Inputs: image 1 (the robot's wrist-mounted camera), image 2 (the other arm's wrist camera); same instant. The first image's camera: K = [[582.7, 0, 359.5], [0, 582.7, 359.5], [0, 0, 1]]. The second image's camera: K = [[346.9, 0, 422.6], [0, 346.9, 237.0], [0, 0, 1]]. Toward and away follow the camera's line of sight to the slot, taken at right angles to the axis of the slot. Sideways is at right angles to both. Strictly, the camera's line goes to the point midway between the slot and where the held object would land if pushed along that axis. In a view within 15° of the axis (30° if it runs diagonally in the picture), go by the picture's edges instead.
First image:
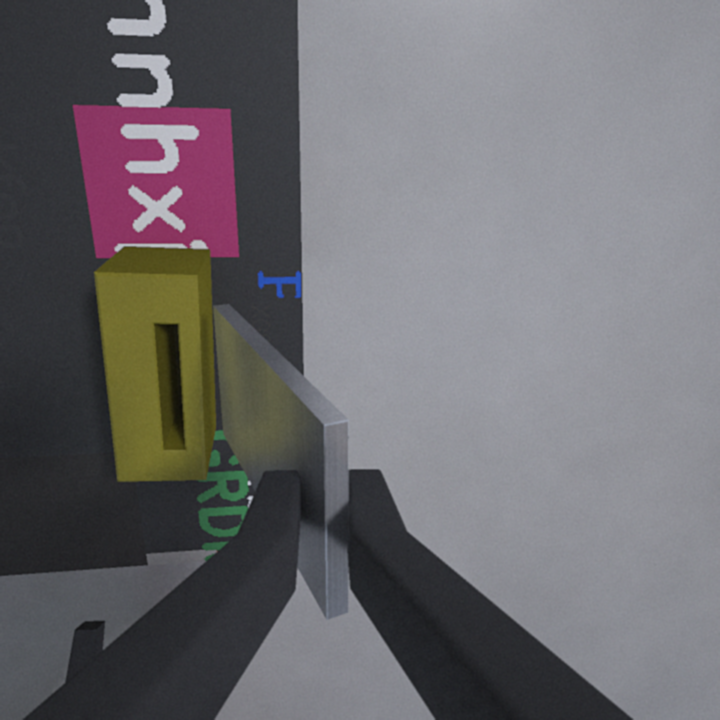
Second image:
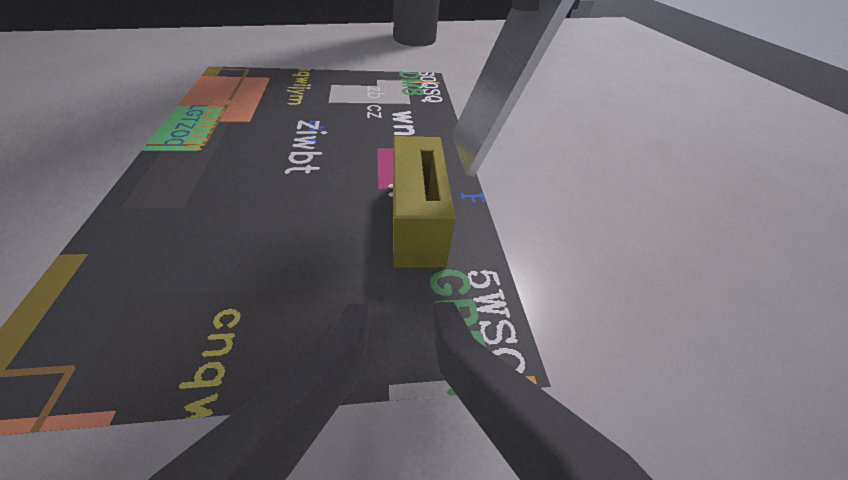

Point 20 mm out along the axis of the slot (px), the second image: (433, 137)
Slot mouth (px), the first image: (170, 390)
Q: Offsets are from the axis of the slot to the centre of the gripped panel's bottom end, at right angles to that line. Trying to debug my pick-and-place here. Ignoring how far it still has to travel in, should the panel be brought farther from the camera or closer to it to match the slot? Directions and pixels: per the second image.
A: Closer
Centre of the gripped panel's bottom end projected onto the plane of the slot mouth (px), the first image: (227, 363)
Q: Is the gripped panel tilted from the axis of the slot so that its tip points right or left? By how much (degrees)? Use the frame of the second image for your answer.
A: Left, 17°
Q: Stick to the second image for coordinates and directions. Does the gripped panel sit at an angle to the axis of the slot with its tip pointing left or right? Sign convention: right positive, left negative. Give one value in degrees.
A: -17
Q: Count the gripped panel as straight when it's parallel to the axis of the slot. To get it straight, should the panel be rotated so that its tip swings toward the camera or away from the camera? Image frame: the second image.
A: Away from the camera
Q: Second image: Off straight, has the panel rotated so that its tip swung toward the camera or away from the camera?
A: Toward the camera
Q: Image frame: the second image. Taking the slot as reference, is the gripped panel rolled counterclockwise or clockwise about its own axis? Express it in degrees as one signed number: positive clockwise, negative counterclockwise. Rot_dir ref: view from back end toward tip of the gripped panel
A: -2
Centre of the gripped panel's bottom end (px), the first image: (225, 371)
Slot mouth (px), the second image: (429, 172)
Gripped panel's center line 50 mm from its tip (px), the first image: (280, 447)
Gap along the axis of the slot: 5.5 mm
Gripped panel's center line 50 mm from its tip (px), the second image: (512, 55)
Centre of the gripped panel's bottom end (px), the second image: (461, 154)
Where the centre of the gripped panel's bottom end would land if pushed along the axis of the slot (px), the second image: (460, 163)
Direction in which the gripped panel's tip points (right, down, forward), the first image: [-0.43, -0.31, 0.85]
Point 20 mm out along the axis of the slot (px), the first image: (157, 423)
